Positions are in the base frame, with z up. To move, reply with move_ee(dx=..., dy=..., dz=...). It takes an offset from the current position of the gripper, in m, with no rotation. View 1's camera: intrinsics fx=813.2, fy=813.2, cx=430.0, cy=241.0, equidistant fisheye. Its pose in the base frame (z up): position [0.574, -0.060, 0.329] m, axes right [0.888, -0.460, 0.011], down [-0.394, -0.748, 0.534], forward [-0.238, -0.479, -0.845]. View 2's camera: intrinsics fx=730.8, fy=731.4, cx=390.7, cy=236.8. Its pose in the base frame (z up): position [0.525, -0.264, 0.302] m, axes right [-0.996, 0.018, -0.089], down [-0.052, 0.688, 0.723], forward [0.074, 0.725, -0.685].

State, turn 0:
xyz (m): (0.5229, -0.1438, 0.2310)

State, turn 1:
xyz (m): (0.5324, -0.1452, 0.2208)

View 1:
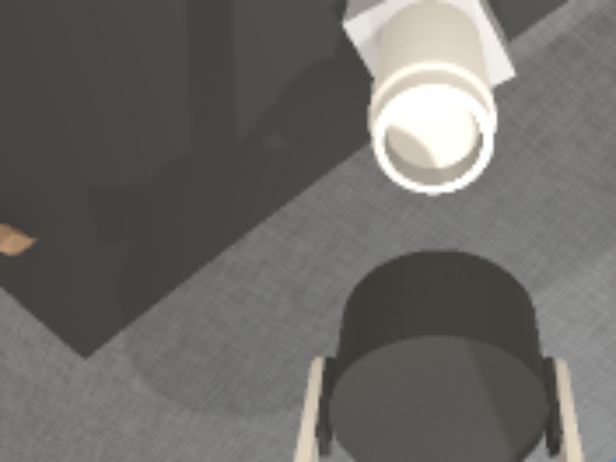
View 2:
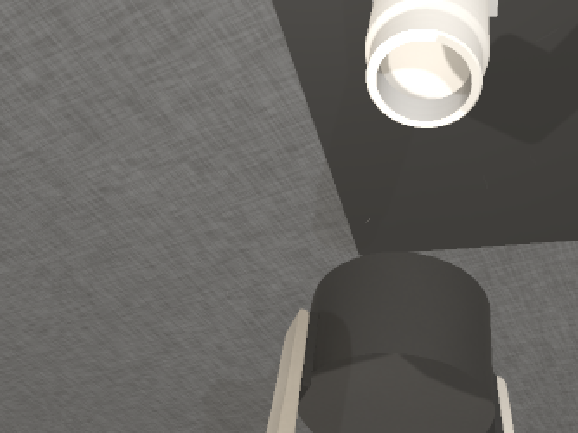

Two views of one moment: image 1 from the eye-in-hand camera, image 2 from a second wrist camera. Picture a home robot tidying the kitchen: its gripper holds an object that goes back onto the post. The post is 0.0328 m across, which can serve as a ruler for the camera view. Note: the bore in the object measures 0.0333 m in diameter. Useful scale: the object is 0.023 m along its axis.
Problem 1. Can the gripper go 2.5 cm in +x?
move_ee(dx=0.0250, dy=0.0000, dz=0.0000)
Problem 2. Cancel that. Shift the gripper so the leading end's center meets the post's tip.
move_ee(dx=0.0000, dy=0.0000, dz=-0.0808)
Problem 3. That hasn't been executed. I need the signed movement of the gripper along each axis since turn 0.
(0.0095, -0.0014, -0.0102)
